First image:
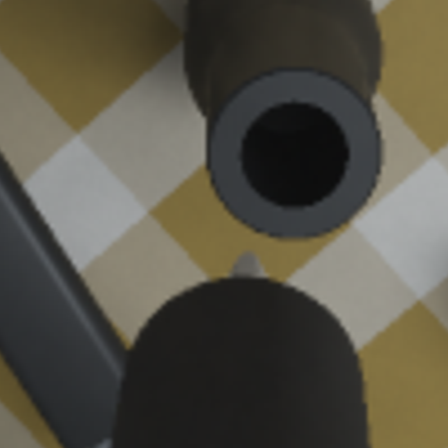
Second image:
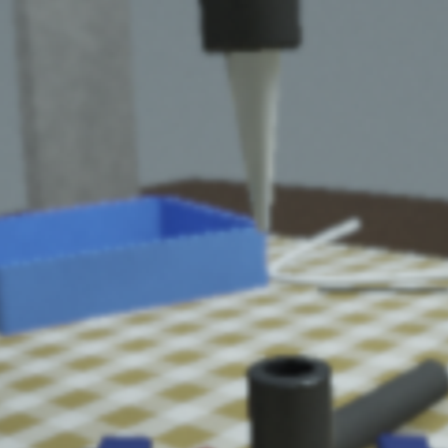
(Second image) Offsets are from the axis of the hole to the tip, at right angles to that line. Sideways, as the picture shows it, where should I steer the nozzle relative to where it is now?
Further right
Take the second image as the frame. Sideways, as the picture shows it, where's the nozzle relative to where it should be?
Too far left
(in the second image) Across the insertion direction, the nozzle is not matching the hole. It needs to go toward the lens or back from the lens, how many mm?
Back from the lens, 3.2 mm.
